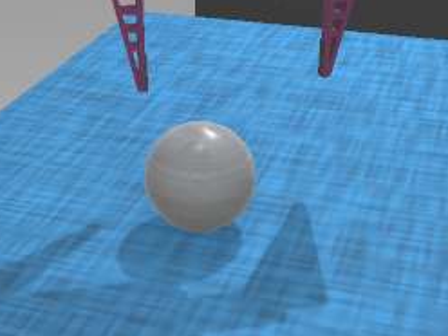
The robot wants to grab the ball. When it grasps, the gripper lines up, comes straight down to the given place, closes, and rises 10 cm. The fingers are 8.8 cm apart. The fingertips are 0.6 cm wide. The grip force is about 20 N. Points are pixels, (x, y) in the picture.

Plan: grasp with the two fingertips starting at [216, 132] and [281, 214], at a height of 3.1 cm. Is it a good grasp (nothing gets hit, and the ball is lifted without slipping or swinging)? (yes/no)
no
